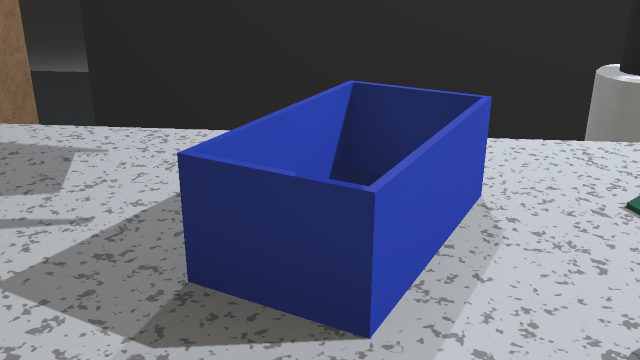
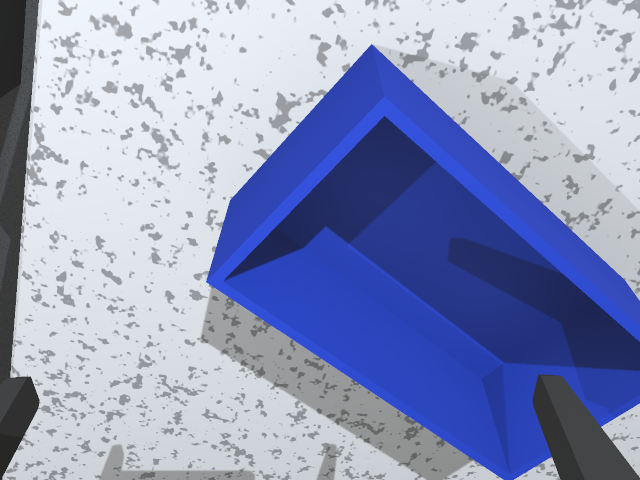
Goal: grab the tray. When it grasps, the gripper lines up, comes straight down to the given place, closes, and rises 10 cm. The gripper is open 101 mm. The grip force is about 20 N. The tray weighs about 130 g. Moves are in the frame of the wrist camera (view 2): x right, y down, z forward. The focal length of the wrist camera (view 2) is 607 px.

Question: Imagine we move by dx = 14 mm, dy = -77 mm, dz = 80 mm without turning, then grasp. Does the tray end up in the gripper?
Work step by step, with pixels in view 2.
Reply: Open fingertips: (190, 100) and (493, 96)
Their height above the table: 25 mm
Way in: clear.
The fingers overlap it by 33 mm from their tips.
They meet a corner or a slope.
That's too steep for friction to hold.
Answer: No

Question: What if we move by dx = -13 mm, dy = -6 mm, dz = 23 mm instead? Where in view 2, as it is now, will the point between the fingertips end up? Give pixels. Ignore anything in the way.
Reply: (236, 339)

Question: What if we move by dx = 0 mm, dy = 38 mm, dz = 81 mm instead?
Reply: (297, 442)

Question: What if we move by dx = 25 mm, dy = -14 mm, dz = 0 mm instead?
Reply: (406, 321)
